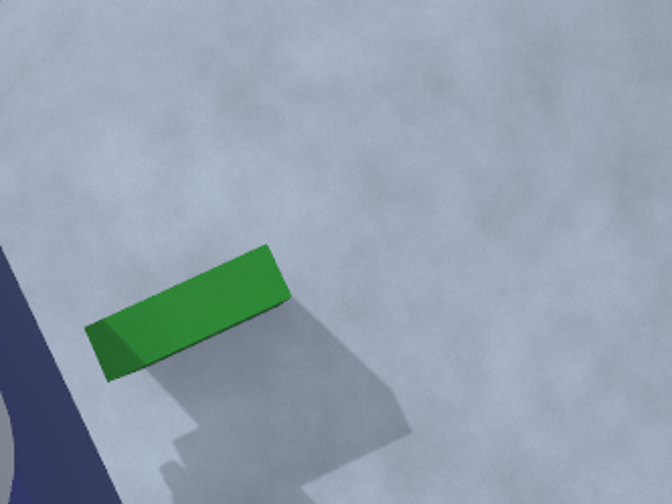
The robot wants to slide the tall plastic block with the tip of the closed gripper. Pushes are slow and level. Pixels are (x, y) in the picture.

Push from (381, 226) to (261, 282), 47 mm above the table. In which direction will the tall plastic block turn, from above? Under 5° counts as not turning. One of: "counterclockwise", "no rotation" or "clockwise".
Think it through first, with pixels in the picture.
In the picture, it goes mostly left.
The center of mass is at (197, 314).
The push's line passes through the center of mass.
Pushing left, through the center of mass, slides it with almost no turn.
Answer: no rotation
